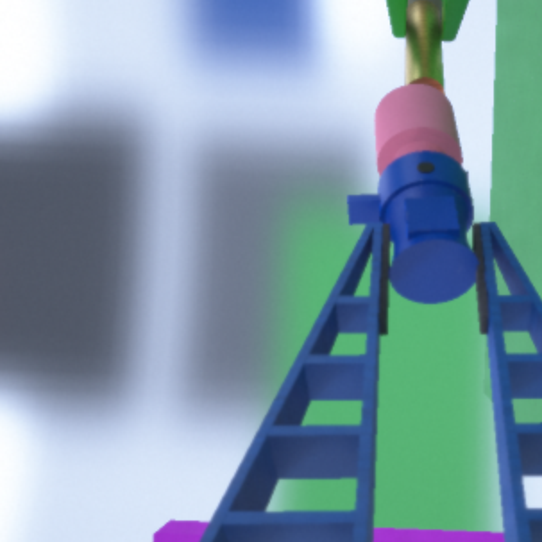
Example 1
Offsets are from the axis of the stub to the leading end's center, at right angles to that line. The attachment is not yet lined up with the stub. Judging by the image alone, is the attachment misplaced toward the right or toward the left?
Toward the left
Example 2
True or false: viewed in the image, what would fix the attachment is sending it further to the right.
True
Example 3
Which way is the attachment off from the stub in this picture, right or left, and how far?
Left, 2.9 mm
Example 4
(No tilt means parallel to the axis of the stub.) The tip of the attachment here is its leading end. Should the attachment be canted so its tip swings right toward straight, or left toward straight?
Right
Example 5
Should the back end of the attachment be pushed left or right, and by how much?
Left, 4°
